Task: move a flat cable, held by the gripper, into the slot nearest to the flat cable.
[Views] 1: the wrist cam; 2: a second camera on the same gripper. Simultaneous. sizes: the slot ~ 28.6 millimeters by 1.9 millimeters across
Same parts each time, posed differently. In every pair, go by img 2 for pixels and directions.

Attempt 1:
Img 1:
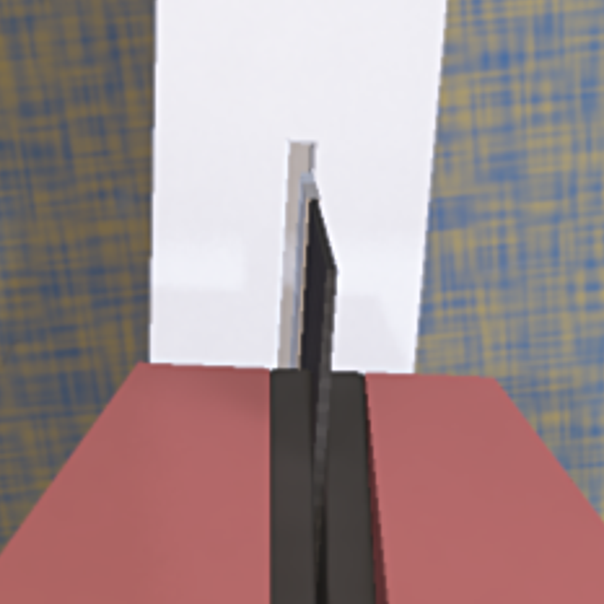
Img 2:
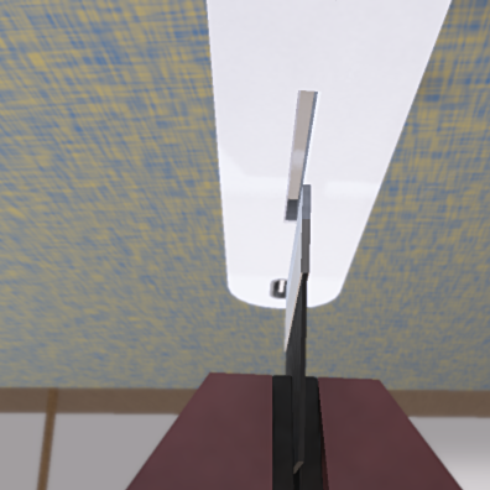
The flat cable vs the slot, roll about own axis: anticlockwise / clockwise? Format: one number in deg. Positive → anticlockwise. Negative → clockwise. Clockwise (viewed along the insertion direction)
0
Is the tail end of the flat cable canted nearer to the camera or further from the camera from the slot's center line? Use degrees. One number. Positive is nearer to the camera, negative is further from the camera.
0
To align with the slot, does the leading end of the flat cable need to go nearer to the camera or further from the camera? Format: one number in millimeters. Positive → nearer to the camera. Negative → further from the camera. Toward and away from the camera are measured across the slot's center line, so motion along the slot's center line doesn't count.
0
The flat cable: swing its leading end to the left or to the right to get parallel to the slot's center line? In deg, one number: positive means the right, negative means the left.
0
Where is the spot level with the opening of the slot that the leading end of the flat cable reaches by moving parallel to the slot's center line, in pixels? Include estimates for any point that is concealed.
(298, 168)
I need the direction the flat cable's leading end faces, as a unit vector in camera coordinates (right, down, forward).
[0.03, -0.97, 0.24]
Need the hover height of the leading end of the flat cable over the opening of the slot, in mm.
11

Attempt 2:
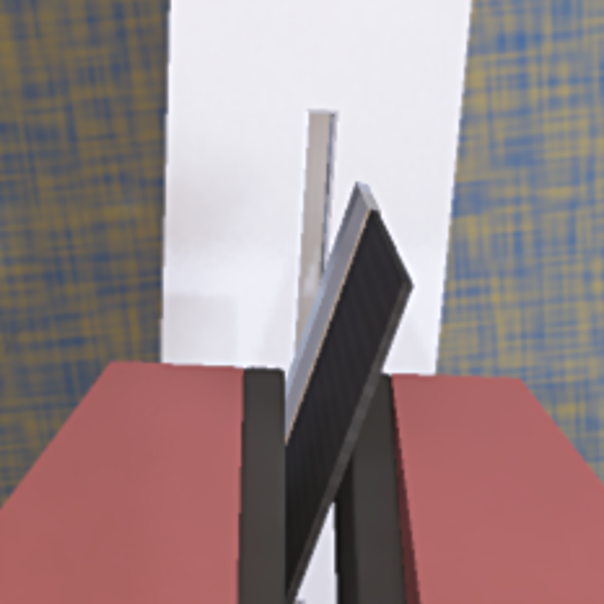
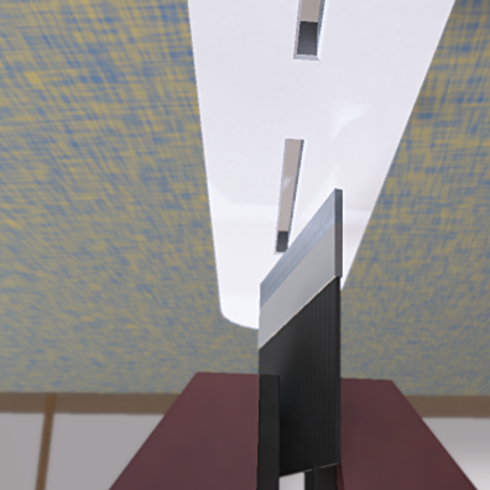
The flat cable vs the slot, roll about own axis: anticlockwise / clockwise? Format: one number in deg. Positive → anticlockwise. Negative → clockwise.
-15
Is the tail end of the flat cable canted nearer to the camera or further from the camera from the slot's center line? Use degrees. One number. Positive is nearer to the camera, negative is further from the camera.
0
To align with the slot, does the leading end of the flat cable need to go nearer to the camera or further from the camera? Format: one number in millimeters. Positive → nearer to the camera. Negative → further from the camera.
-3
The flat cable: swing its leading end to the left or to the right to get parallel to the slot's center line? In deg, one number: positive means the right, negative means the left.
0
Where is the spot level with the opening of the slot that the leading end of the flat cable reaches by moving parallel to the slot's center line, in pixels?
(296, 195)
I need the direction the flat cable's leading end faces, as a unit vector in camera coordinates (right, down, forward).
[0.02, -0.97, 0.23]
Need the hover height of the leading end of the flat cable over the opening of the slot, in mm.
7

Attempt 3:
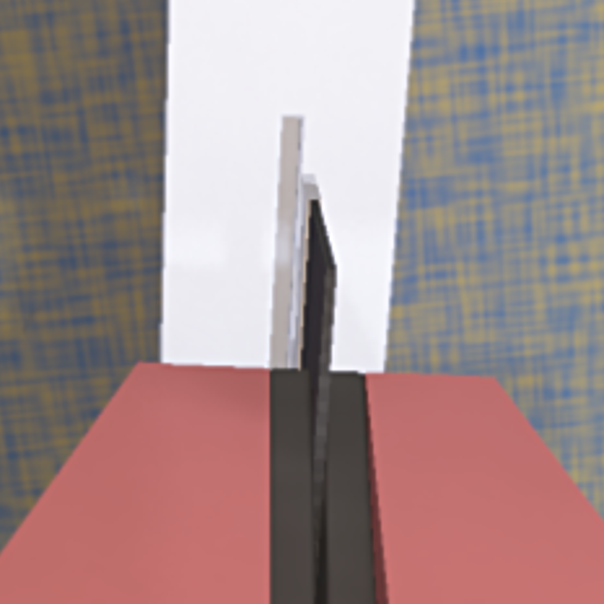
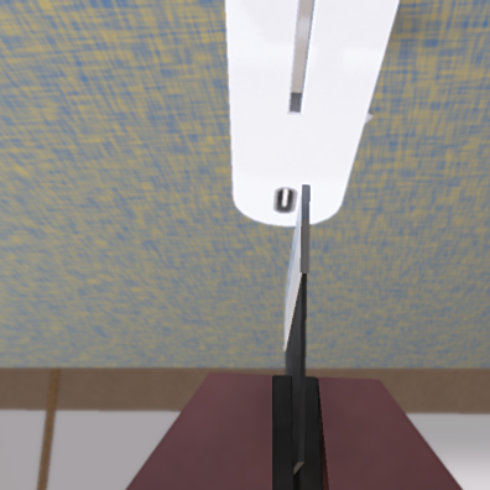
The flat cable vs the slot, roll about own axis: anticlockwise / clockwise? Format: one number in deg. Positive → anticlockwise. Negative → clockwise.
0
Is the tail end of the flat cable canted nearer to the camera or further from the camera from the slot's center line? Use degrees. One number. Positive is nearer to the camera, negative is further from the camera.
0
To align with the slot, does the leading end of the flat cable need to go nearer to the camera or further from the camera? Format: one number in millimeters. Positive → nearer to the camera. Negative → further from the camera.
0
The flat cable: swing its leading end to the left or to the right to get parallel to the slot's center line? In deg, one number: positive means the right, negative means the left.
0
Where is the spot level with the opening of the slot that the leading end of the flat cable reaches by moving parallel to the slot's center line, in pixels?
(300, 46)
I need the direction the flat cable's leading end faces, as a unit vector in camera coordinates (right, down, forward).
[0.02, -0.97, 0.23]
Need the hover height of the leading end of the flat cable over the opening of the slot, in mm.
30
